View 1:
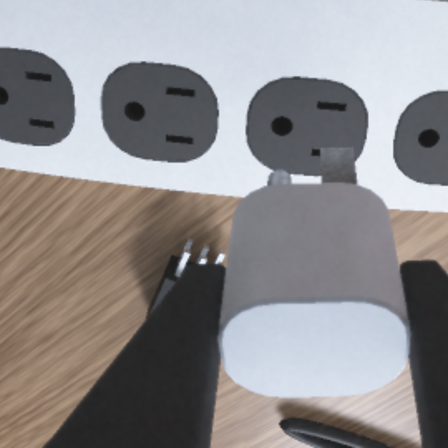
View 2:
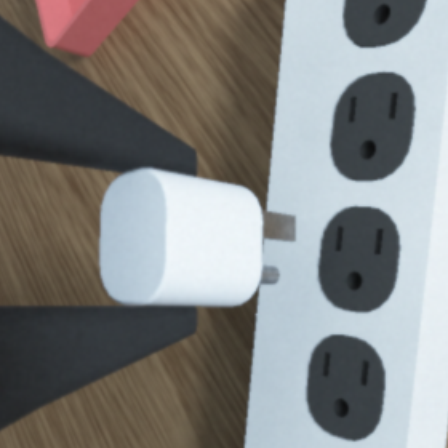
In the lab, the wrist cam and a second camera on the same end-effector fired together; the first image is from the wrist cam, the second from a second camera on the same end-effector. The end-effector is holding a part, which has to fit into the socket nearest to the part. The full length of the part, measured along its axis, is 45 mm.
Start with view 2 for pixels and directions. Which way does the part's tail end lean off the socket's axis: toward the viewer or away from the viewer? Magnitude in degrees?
2° toward
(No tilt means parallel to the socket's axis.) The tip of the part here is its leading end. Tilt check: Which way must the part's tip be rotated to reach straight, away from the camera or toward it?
The tip must be rotated 2° toward the camera.
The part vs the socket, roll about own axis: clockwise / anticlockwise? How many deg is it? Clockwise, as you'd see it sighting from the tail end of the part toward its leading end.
7° anticlockwise
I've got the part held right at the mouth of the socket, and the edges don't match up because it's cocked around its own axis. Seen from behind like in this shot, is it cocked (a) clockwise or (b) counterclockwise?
b
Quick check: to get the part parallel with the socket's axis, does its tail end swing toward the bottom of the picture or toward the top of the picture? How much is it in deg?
1° down
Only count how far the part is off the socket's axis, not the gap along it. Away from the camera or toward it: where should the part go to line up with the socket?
Toward it
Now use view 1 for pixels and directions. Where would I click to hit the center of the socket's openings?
(306, 128)
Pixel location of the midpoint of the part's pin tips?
(310, 177)
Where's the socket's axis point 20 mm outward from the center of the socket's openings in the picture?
(306, 174)
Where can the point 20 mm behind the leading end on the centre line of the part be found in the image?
(311, 243)
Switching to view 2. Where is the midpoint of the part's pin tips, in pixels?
(273, 251)
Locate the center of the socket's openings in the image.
(356, 259)
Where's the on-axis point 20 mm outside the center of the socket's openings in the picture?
(309, 255)
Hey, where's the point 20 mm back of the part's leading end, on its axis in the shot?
(217, 245)
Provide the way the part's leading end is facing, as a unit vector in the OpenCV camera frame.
[0.70, 0.01, 0.71]
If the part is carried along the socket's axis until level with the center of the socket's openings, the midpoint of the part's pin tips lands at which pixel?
(342, 257)
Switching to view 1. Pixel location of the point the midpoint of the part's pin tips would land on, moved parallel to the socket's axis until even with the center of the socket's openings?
(309, 111)
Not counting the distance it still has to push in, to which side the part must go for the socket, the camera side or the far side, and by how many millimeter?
To the far side, 4.6 mm.
